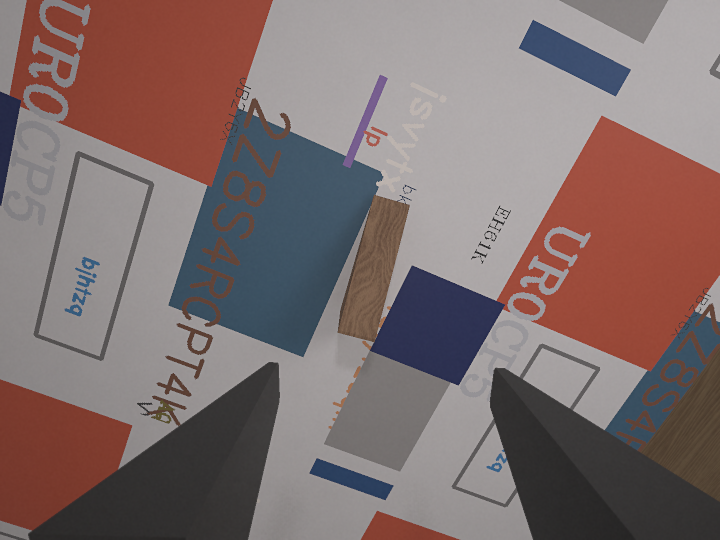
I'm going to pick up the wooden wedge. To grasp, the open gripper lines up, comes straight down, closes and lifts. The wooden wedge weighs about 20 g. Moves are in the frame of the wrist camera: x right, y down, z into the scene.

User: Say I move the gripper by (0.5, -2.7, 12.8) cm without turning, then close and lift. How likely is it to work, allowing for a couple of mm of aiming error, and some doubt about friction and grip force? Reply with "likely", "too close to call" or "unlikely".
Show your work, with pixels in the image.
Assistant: Open fingertips: (322, 288) and (440, 291)
Their height above the table: 0.7 cm
Way in: clear.
The fingers overlap it by 2.4 cm from their tips.
Width at the pads: 2.3 cm
Once gripped, the pads press on it head-on.
Weight: about 20 g
Center of mass: (368, 281), 0.8 cm horizontally from the middle of where it's gripped
The pads can hold that.
Answer: likely

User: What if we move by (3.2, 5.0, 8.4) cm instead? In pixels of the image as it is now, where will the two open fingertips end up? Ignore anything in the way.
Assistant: (368, 436) and (507, 439)

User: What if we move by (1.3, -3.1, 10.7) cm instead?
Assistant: (334, 283) and (461, 286)
